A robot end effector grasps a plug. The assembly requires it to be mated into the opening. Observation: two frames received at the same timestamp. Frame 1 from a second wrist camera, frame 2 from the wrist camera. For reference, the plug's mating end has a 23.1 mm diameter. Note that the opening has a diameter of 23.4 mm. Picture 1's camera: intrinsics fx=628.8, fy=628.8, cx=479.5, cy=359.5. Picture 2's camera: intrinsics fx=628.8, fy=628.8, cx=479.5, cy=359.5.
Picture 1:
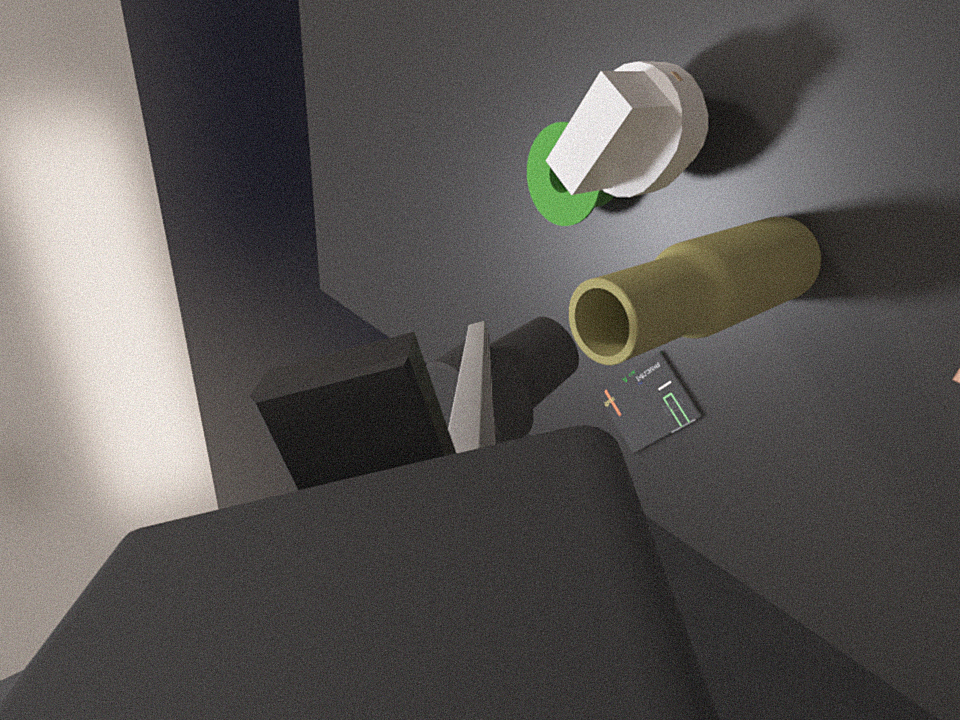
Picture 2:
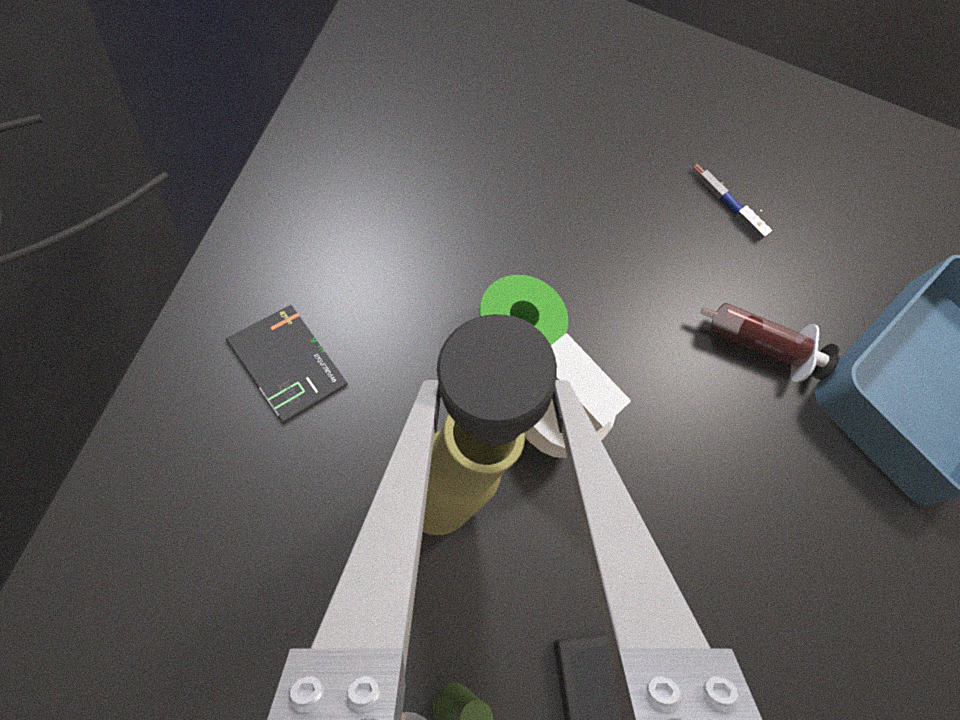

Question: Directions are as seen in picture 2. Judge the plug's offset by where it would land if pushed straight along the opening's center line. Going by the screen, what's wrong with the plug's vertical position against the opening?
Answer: It's low

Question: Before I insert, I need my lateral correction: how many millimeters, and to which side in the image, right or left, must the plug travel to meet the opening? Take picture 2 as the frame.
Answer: 1.6 mm, right

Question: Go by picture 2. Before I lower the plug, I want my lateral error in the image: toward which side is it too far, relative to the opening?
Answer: The left.

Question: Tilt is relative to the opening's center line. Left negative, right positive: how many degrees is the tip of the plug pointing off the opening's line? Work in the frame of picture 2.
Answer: 13°
